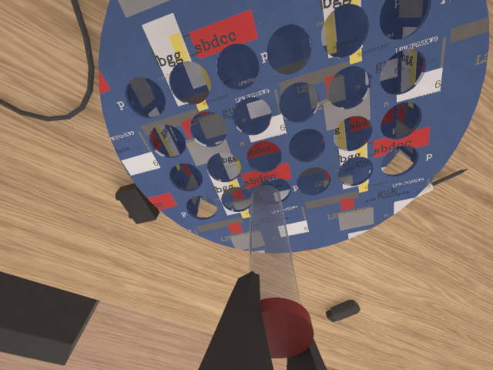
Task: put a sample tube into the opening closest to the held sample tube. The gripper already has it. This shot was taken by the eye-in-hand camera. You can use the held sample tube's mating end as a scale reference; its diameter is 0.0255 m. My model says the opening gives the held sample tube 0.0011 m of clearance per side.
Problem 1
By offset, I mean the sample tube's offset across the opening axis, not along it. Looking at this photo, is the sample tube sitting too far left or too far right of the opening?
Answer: It's sitting too far left.

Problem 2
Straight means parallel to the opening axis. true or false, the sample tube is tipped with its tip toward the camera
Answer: false

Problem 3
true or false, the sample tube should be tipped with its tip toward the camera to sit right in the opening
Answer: true

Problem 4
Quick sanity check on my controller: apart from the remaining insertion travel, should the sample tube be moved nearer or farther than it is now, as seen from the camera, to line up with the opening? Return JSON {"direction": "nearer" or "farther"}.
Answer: {"direction": "nearer"}
